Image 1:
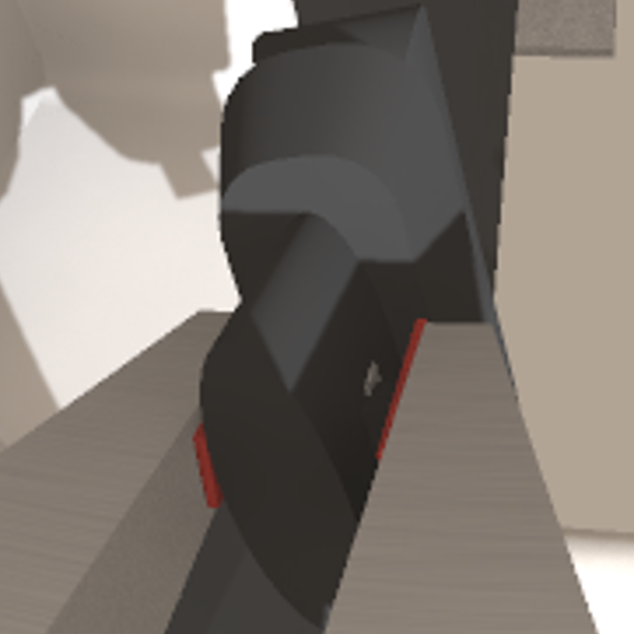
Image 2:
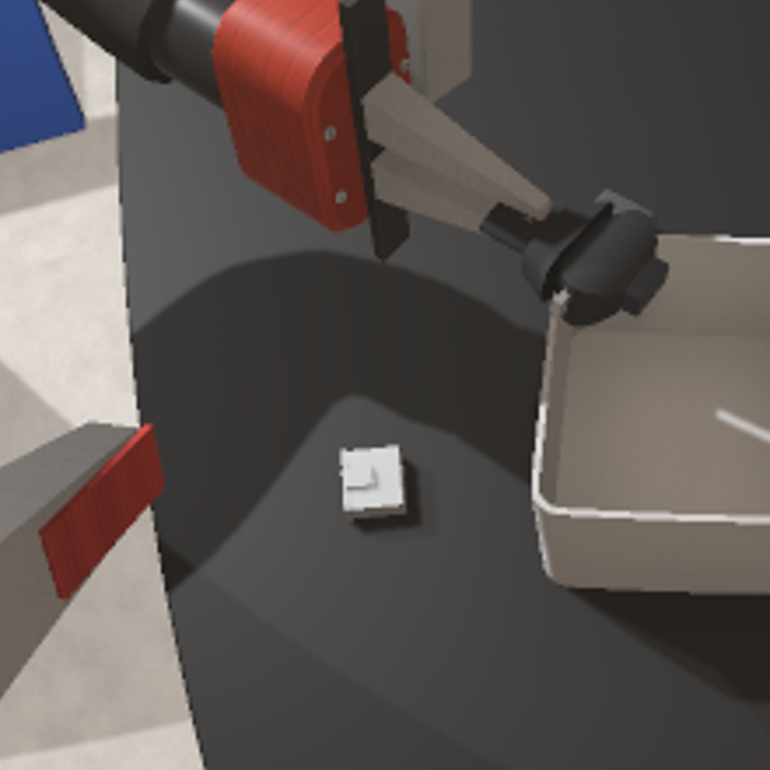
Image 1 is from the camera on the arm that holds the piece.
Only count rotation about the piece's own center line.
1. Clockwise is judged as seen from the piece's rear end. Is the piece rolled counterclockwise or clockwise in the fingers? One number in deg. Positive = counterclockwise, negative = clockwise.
11
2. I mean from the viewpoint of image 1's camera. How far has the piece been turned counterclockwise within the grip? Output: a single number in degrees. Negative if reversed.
11
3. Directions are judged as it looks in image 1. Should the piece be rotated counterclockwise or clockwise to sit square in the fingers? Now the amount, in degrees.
Clockwise, 11°
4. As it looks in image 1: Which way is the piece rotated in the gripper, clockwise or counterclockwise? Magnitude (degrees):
Counterclockwise, 11°
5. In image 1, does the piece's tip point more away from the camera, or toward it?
Away
